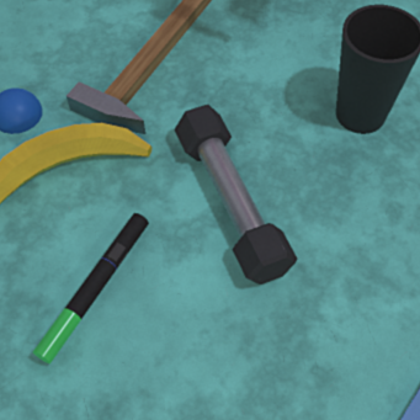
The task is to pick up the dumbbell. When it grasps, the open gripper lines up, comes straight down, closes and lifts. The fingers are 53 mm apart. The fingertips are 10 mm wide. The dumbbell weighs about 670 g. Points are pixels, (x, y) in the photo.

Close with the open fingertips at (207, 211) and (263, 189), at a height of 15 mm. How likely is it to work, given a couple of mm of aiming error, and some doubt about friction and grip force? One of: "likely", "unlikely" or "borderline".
likely
